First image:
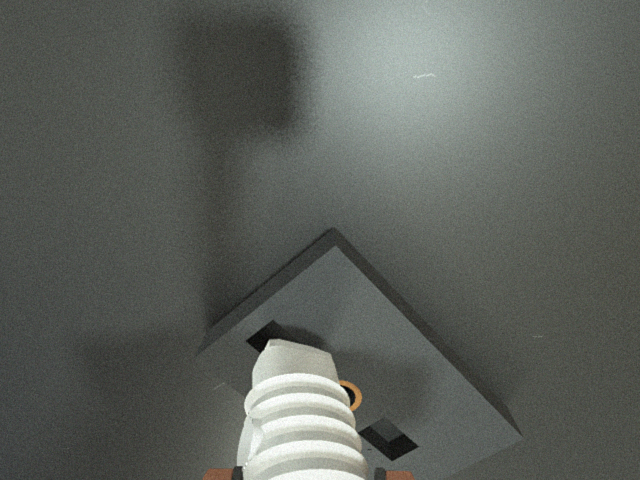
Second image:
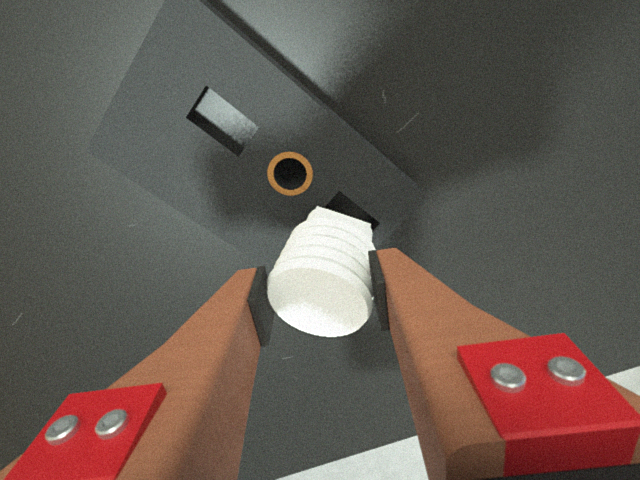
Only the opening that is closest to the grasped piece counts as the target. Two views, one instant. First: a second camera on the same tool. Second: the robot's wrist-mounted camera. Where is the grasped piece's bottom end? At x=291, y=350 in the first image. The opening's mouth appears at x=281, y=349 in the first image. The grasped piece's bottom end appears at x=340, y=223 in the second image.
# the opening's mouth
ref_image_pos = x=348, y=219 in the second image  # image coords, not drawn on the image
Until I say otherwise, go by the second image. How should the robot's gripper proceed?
Swing the grasped piece's rear end 10° right and 2° to the far side, pivoting on its leading end. Roll it 24° clockwise, as seen from its rear end. Move the grasped piece 4 mm right and 1 mm to the near side. Then guide it straight in.
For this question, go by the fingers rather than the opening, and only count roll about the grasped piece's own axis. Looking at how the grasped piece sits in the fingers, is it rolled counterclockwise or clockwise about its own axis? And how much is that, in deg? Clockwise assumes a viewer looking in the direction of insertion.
25° clockwise
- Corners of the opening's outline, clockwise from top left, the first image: x=245, y=340, x=273, y=319, x=317, y=358, x=289, y=377
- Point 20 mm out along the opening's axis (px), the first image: x=274, y=393
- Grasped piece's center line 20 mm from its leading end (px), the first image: x=297, y=396
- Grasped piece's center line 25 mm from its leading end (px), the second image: x=331, y=253
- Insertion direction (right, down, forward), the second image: [-0.01, -0.48, 0.88]
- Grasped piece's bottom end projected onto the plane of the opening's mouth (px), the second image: x=340, y=222
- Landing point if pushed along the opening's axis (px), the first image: x=292, y=348
